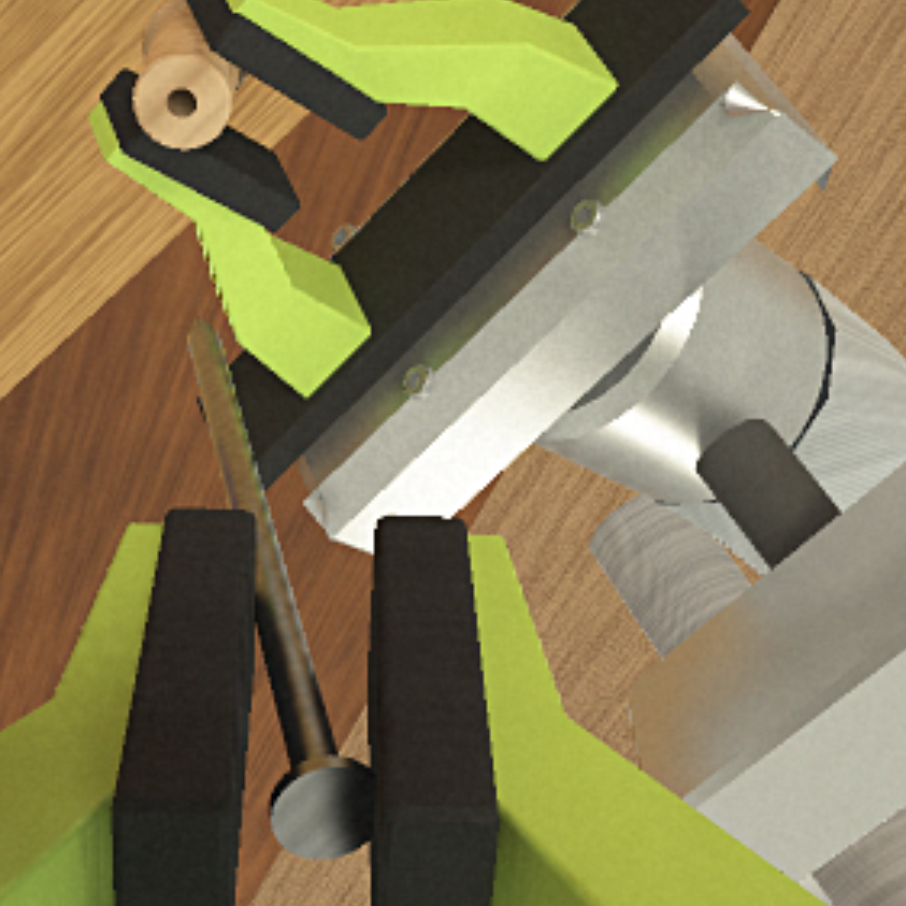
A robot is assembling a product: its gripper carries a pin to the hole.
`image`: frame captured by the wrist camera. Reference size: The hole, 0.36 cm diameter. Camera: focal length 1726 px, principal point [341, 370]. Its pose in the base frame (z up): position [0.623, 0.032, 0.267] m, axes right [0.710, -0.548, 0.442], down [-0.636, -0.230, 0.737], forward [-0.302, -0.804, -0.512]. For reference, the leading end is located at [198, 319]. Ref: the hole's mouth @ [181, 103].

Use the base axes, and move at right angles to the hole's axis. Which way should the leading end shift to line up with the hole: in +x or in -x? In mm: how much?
-x, 4 mm
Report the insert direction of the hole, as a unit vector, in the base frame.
[0.00, -0.63, -0.77]
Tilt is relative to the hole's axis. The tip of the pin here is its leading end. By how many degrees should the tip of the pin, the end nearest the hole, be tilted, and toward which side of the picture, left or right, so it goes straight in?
10° to the right
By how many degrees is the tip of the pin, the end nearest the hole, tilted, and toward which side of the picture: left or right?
10° to the left
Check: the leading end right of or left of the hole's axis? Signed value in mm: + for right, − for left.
7
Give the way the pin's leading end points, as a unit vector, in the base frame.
[-0.13, -0.52, -0.84]
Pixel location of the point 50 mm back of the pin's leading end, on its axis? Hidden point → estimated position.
[283, 642]
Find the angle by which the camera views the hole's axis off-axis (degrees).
17°
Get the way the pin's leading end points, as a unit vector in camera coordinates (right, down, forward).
[-0.18, -0.42, 0.89]
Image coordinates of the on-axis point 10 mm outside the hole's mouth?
[173, 128]
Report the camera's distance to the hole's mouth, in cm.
20.7 cm
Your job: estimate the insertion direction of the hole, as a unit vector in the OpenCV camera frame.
[0.00, -0.43, 0.91]
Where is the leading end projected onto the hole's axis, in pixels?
[119, 303]
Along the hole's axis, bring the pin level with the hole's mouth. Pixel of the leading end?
[238, 115]
